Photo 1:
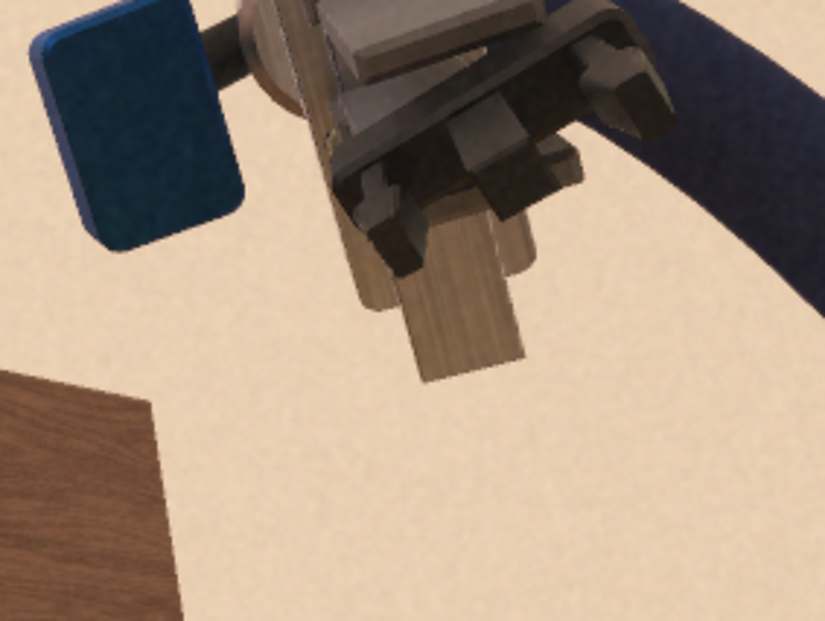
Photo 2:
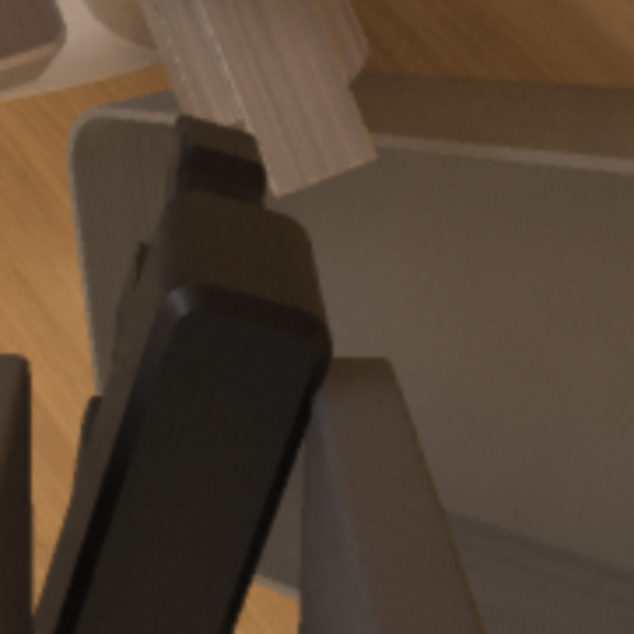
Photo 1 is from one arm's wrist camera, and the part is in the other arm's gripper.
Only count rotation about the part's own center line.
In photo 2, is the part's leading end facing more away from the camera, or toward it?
Away
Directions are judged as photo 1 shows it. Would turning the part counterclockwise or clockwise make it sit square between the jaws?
Clockwise
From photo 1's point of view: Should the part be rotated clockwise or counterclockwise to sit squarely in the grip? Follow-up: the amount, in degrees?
Clockwise, 16.2°
